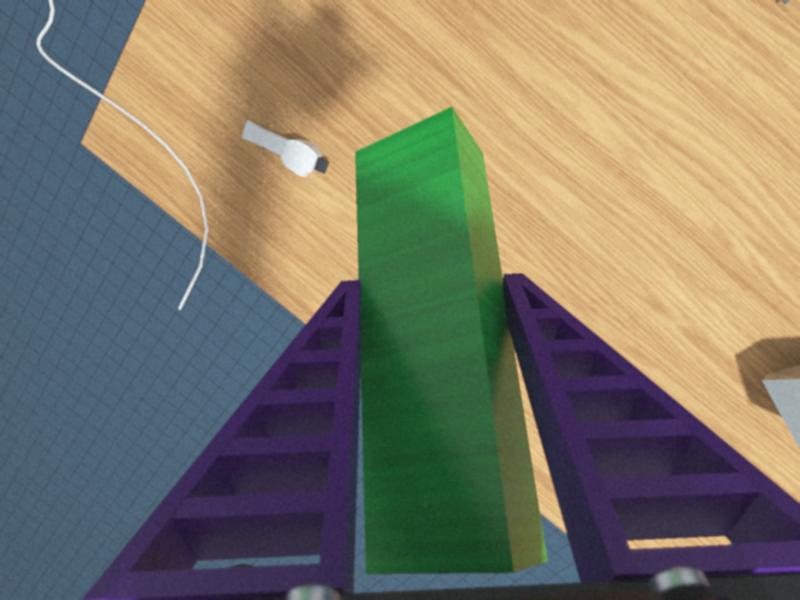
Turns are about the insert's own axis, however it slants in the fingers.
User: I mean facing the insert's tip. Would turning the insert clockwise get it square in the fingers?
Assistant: no
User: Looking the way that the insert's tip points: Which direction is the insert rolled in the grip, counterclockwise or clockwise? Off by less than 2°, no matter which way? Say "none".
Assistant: counterclockwise
